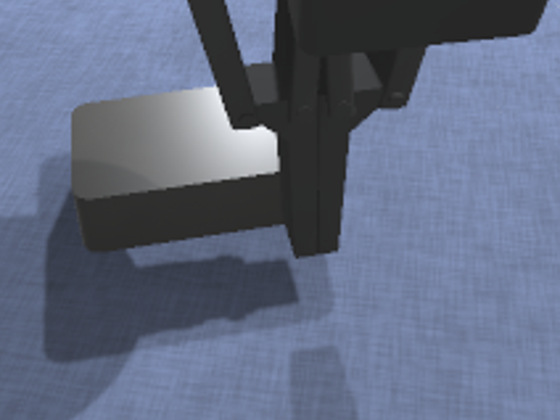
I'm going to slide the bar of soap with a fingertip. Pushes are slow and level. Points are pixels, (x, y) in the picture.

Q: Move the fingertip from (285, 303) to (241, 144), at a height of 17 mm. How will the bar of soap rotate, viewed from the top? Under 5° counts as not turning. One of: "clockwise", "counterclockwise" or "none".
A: counterclockwise
